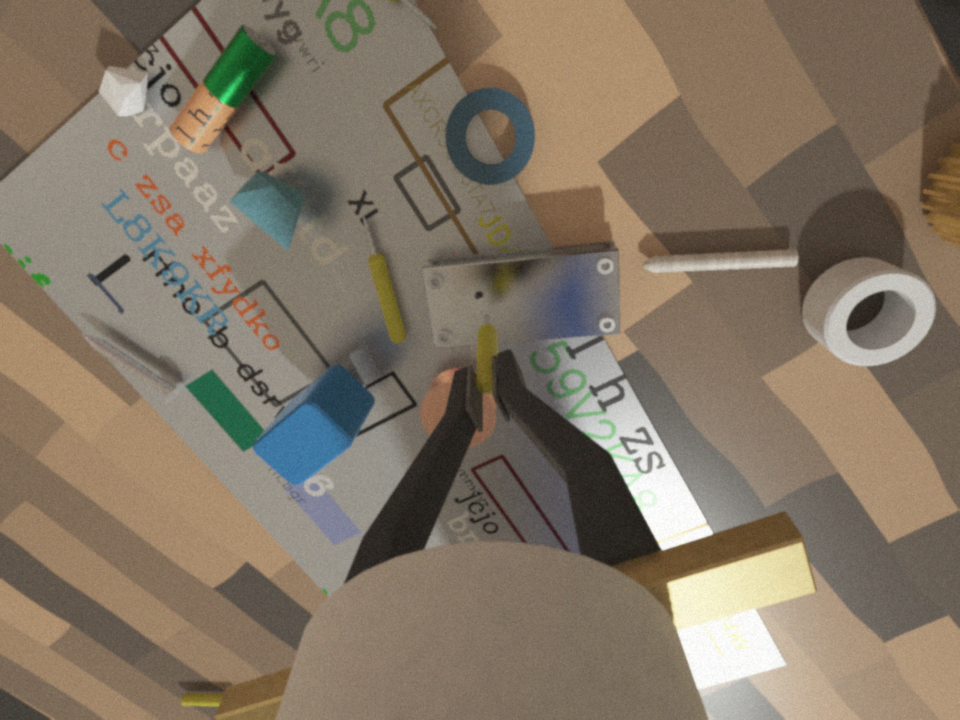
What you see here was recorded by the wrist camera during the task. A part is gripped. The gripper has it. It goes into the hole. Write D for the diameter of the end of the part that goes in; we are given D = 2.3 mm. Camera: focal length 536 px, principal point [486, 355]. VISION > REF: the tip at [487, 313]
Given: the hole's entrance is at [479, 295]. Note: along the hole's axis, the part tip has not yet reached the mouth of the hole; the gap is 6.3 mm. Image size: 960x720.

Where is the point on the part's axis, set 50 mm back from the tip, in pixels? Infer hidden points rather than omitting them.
[487, 375]

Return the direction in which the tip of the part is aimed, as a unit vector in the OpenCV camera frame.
[0.00, -0.47, 0.89]

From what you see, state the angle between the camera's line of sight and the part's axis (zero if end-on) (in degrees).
23 degrees

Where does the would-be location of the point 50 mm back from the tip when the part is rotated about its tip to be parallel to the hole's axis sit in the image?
[473, 366]

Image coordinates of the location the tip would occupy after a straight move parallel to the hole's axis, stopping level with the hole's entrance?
[488, 308]

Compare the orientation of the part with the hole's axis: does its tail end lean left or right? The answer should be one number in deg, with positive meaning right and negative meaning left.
+6

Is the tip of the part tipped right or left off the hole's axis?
Left

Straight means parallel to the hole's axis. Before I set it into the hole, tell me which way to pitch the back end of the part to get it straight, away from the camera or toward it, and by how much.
Toward the camera by 2°

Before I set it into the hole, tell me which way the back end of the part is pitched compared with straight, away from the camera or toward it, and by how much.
Away from the camera by 2°

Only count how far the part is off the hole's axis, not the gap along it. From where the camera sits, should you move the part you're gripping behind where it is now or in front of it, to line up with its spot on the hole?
In front

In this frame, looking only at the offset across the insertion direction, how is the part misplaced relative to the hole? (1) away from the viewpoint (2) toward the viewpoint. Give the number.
1
